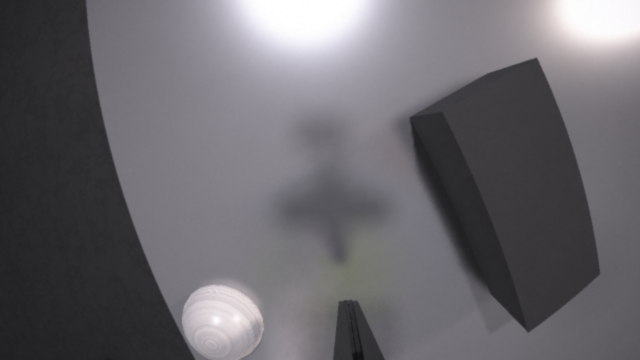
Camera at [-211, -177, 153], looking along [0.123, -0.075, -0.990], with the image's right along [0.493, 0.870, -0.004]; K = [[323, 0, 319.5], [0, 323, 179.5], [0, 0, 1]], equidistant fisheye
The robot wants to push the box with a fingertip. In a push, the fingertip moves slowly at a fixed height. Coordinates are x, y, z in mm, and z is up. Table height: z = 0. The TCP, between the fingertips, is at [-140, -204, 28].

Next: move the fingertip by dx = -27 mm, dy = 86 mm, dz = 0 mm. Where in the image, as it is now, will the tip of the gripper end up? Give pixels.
[491, 158]

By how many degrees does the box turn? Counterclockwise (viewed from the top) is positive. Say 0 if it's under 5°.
-21
